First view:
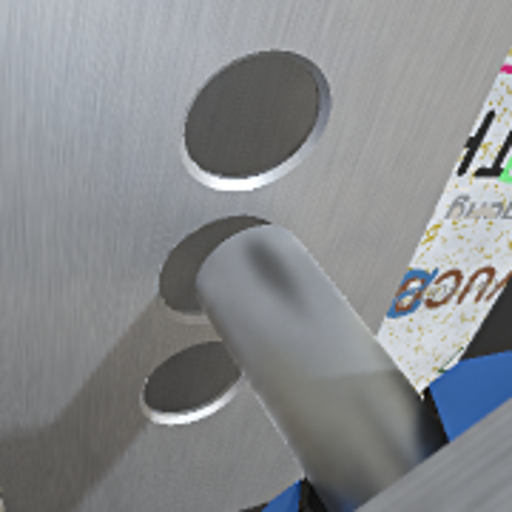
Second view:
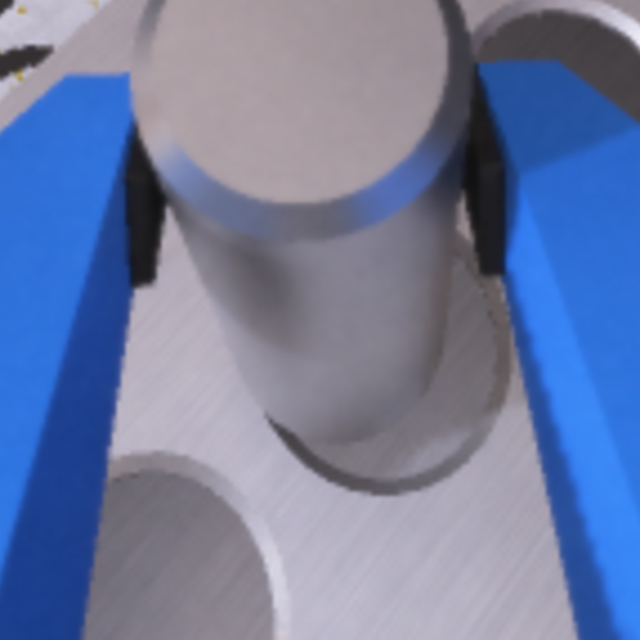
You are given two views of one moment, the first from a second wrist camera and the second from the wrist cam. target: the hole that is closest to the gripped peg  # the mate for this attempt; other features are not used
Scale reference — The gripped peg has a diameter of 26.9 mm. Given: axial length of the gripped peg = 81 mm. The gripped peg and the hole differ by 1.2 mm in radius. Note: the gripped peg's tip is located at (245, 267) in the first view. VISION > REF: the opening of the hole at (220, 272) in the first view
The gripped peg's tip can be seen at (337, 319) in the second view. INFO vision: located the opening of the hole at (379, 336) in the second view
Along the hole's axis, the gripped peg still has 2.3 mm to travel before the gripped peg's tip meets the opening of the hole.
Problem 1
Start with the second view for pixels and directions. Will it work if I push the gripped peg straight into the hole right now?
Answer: No. Move the gripped peg 5.3 mm right and 1.5 mm down in the image. Then guide it straight in.
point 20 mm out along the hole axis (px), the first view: (256, 332)
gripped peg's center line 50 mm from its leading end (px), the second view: (318, 183)
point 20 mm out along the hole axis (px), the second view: (383, 292)
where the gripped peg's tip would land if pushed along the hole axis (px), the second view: (337, 324)
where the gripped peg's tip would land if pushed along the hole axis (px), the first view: (241, 261)
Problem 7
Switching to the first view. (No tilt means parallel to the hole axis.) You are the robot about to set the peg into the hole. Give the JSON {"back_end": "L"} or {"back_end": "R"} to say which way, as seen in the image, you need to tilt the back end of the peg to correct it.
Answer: {"back_end": "L"}
